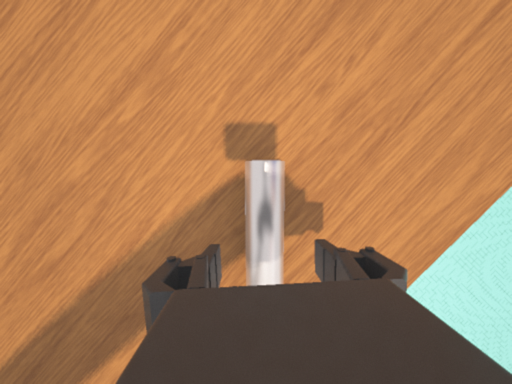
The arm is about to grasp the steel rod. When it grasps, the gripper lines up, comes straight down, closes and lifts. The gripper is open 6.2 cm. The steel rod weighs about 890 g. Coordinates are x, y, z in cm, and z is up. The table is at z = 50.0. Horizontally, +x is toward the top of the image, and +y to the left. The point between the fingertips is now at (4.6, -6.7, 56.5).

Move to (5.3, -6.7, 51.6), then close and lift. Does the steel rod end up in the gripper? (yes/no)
yes

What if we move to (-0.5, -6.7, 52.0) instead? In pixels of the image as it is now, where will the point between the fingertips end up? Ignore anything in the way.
(263, 289)

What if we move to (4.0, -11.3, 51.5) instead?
(313, 239)

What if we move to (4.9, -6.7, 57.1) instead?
(268, 257)

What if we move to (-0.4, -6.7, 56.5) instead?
(267, 328)

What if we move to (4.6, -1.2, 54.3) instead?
(194, 246)

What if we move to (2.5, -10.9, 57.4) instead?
(336, 295)

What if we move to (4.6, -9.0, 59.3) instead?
(318, 281)
